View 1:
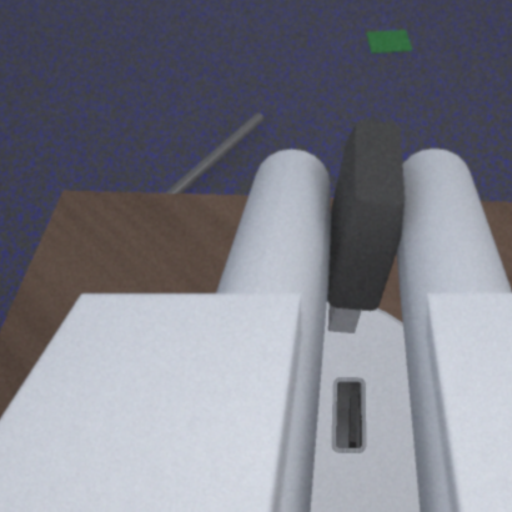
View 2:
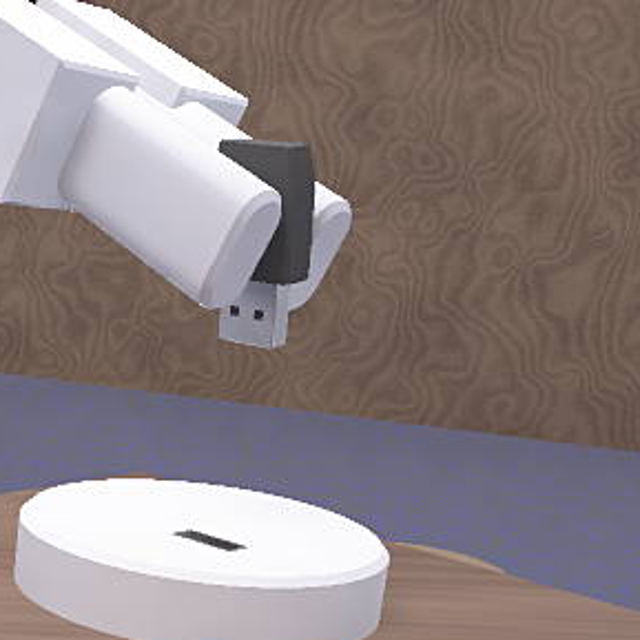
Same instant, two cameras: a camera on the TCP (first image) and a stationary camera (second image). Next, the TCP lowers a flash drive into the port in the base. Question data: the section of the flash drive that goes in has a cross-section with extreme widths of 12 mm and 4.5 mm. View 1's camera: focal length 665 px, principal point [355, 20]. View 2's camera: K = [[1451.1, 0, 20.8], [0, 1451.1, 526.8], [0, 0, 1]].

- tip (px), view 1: [342, 299]
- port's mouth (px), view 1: [349, 413]
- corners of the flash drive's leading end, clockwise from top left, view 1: [330, 266], [355, 269], [354, 334], [327, 332]
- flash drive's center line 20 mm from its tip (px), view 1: [361, 227]
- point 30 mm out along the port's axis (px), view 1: [354, 335]
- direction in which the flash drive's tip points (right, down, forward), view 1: [-0.16, 0.80, 0.58]
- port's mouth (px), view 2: [209, 540]
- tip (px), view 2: [251, 342]
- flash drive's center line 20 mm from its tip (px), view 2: [258, 231]
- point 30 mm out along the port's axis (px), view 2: [229, 383]
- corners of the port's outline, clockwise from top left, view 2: [174, 534], [191, 530], [244, 547], [228, 550]
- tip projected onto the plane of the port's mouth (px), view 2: [225, 541]
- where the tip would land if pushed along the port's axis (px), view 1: [337, 402]
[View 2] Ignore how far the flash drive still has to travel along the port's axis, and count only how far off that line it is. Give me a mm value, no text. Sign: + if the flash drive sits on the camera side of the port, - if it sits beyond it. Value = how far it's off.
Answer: -0.8
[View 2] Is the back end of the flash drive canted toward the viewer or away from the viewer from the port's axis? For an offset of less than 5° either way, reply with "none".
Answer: toward
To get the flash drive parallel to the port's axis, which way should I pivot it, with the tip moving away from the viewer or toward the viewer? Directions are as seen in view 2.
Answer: toward
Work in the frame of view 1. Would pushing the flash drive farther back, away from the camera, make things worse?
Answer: Yes
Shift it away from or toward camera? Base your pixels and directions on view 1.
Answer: Toward
